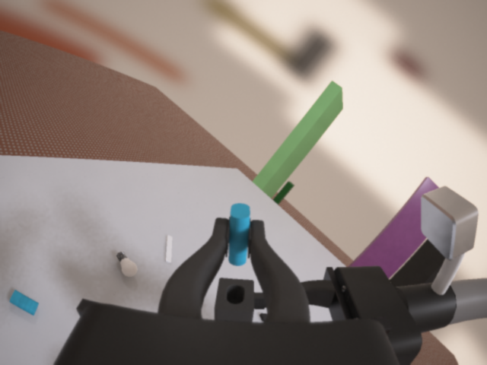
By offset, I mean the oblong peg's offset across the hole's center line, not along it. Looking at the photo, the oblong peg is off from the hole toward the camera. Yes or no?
Yes
